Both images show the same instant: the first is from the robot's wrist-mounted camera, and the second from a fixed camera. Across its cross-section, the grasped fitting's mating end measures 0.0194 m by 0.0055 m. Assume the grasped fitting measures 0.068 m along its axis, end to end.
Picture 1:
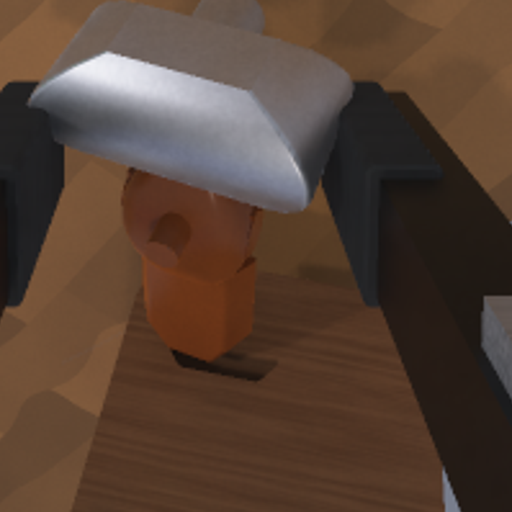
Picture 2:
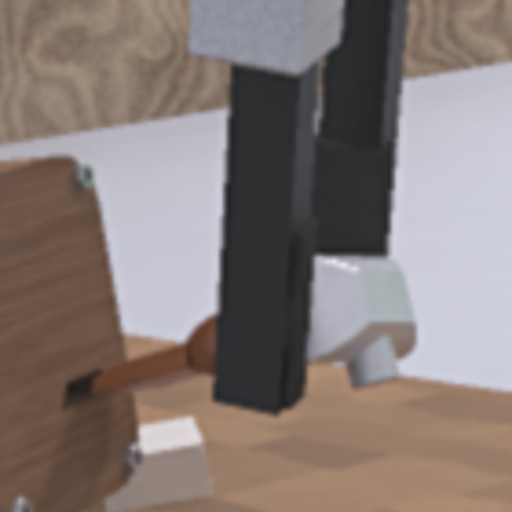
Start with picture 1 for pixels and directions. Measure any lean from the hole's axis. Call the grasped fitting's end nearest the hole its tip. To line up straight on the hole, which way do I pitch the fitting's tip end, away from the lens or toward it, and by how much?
Toward the lens, 11°
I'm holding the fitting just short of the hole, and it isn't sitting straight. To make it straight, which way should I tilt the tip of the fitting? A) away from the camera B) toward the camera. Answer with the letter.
B
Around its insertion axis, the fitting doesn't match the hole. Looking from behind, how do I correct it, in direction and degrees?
Counter-clockwise by 12°
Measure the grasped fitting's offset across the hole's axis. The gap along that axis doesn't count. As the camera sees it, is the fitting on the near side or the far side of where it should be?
the far side
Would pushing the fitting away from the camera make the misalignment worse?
Yes
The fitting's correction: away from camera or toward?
Toward the camera.
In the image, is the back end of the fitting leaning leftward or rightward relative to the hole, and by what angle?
Leftward, 4°
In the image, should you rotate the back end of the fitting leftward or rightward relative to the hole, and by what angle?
Rightward, 4°
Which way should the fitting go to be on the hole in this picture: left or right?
right
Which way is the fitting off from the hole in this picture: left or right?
left
